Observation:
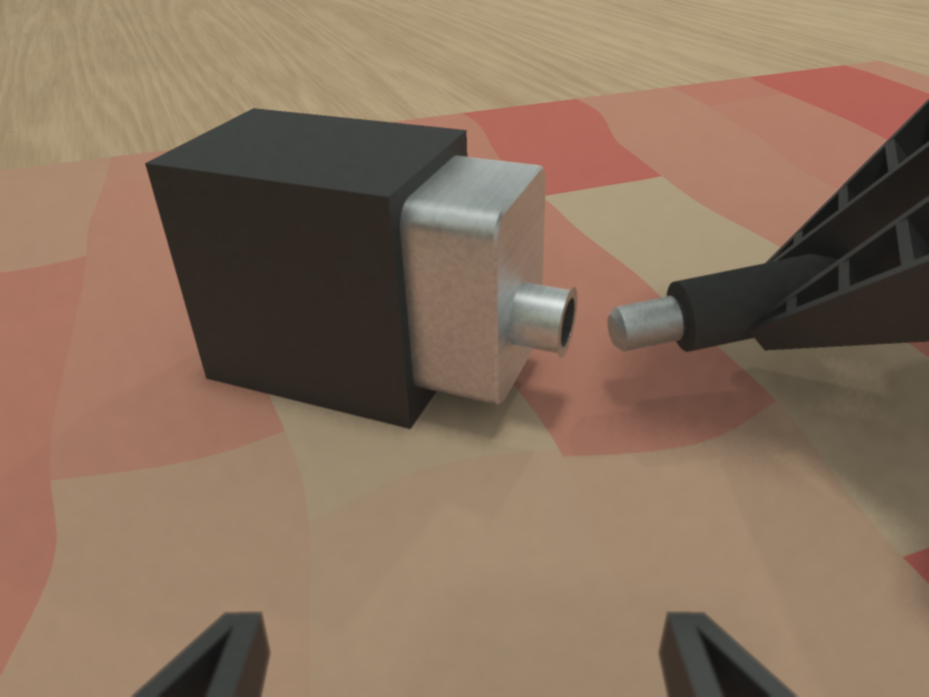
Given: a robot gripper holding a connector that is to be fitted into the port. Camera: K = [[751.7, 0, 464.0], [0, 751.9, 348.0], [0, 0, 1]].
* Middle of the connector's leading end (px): (612, 330)
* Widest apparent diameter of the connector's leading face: 32 px
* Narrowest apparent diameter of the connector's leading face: 9 px
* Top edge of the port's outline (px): (572, 297)
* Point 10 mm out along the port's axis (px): (621, 332)
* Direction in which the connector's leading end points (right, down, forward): [-0.98, 0.20, -0.08]
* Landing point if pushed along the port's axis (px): (578, 324)
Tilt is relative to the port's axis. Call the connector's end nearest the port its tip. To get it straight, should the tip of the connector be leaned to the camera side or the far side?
Lean it 25° to the far side.
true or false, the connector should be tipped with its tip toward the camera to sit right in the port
false
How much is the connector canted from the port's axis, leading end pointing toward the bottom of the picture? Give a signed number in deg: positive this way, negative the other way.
22
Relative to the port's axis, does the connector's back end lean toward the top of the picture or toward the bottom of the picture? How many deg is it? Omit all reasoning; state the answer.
22° up
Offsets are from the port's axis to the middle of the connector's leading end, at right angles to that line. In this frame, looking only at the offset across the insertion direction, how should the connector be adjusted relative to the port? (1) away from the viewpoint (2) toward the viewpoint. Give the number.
2
